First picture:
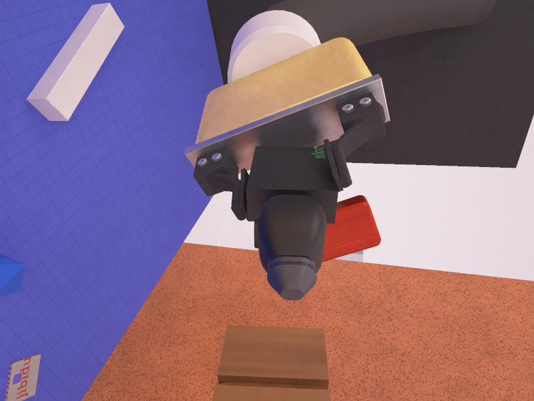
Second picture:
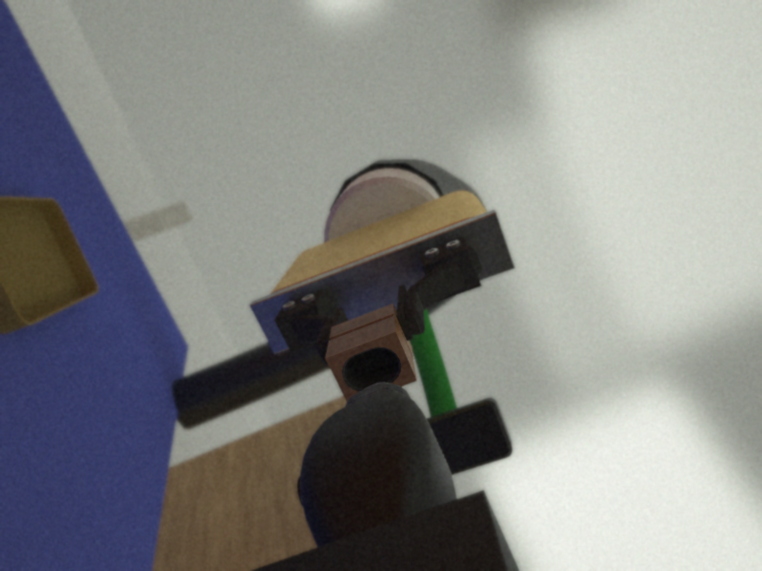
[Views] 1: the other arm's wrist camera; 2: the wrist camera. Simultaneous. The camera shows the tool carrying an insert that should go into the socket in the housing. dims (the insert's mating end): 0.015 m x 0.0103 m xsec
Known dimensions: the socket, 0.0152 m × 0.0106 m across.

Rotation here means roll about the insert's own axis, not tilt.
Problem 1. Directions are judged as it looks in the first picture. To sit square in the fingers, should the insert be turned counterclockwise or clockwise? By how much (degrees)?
counterclockwise, 22°
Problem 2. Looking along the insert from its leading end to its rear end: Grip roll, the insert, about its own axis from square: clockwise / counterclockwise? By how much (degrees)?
clockwise, 22°
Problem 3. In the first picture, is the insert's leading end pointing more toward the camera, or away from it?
toward
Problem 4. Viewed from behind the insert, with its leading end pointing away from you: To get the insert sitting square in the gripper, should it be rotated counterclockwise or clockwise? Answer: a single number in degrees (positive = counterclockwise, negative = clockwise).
-22
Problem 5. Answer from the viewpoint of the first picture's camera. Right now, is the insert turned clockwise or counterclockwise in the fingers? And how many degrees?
clockwise, 22°
